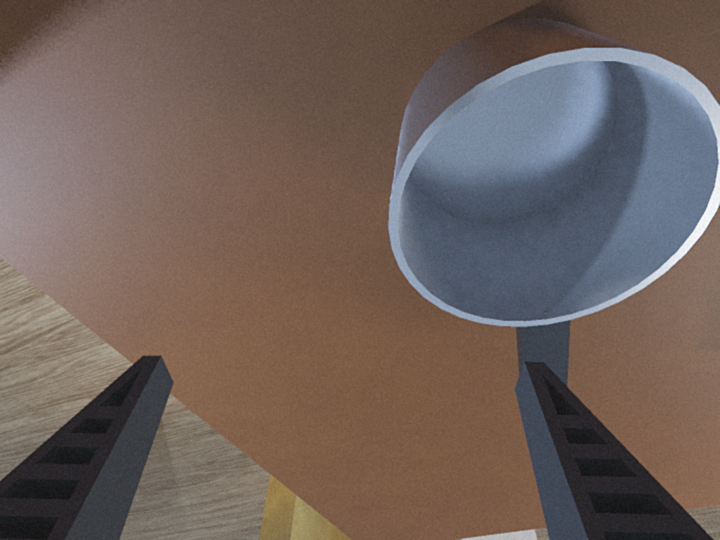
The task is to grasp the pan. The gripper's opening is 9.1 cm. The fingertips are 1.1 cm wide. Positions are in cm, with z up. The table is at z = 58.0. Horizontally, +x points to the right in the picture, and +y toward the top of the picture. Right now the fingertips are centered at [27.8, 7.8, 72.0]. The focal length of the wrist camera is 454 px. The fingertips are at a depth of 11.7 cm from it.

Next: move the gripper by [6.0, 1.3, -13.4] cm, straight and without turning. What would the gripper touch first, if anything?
The pan

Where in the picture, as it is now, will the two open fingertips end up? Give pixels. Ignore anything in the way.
[389, 117] and [588, 118]

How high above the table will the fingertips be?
0.6 cm
